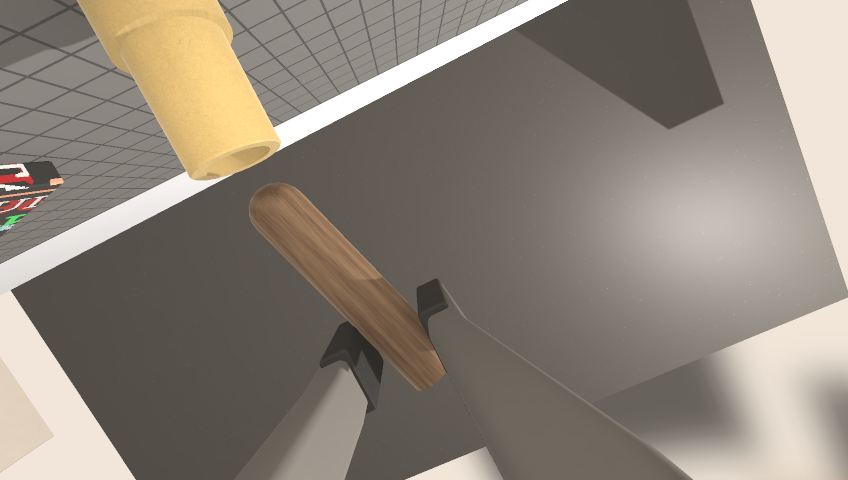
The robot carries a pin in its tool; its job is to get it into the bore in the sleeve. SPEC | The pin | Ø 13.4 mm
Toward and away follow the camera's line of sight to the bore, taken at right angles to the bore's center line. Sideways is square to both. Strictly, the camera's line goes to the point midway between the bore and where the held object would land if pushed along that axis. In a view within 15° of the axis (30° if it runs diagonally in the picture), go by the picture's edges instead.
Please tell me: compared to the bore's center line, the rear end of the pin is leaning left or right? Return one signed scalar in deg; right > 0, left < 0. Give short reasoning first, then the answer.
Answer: Tip at [259, 190]
50 mm back along its center line: [404, 338]
If it were straight, that would be at [356, 369]
The difference has a component of 55.8 px right
At about 4.1 px/mm, that's 55.8 / 4.1 = 13.6 mm
Its rear end leans asin(13.6 / 50) = 16° that way, so its tip points left
Answer: 16

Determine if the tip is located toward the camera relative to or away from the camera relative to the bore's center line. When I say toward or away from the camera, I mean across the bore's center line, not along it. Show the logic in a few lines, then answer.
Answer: Tip at [259, 190], bore at [238, 161]
Gap along the axis ≈ 7.2 mm
Pushed straight in, it lands at [244, 162]
Its miss has a component of 3.2 px away from the camera
Scale that way ≈ 1.09 px/mm
Offset = 3.2 / 1.09 = 2.9 mm
Answer: Away
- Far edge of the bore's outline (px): [242, 168]
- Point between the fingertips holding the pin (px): [399, 325]
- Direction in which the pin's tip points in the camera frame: [-0.68, -0.72, -0.11]
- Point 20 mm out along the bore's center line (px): [281, 240]
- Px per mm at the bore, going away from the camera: 1.1
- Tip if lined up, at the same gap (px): [254, 190]
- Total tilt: 17°
